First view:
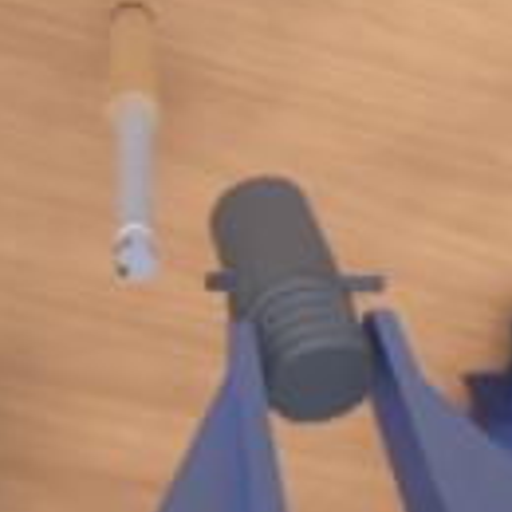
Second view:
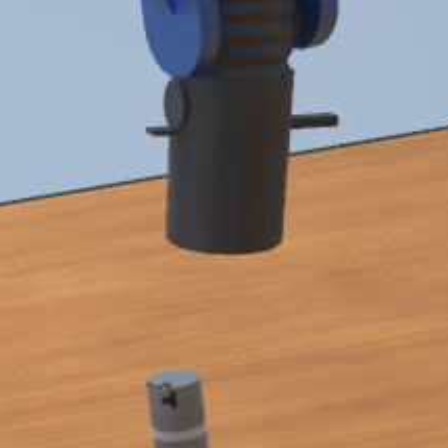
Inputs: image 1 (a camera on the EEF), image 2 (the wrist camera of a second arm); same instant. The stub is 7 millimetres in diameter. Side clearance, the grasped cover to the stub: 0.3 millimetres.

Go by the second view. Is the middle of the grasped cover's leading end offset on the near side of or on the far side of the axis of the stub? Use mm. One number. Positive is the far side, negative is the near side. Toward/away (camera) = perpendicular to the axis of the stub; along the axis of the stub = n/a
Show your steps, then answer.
The second view: leading end at (223, 239), stub at (172, 378)
The first view: leading end at (259, 216), stub at (135, 264)
Let g be the gap along the axis, d the offset away from the second view's camera, and s the offset to the right in the second view
s ≈ 8.7 mm
In the second view it looks 18.5 mm out along the axis: 0.95 g + 0.32 d - 0.01 s = 18.5
In the first view it looks -7.0 mm out along the axis: 0.55 g - 0.72 d + 0.42 s = -7.0
Solving: g = 11.6 mm, d = 23.7 mm
Answer: 23.7

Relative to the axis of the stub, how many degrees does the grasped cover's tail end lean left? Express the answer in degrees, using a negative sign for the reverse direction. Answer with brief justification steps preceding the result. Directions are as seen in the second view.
Leading end at (223, 239)
30 mm back along its center line: (235, 20)
If it were straight, that would be at (199, 22)
The difference has a component of 35.2 px right
At about 7.66 px/mm, that's 35.2 / 7.66 = 4.6 mm
Its tail end leans asin(4.6 / 30) = 9° that way, so its leading end points left
Answer: -9

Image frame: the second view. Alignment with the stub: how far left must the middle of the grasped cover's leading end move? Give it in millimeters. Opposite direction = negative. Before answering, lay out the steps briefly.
Leading end at (223, 239), stub at (172, 378)
Gap along the axis ≈ 11.5 mm
Pushed straight on, it lands at (231, 317)
Its miss has a component of 65.5 px right
Scale that way ≈ 7.54 px/mm
Offset = 65.5 / 7.54 = 8.7 mm
Answer: 8.7
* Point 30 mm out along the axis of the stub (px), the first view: (136, 377)
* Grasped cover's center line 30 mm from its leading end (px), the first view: (309, 352)
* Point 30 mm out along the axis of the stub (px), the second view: (144, 147)
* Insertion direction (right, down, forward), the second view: [0.16, 0.95, 0.28]
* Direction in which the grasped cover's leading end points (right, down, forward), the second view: [0.01, 0.94, 0.34]
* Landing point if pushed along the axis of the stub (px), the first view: (250, 181)
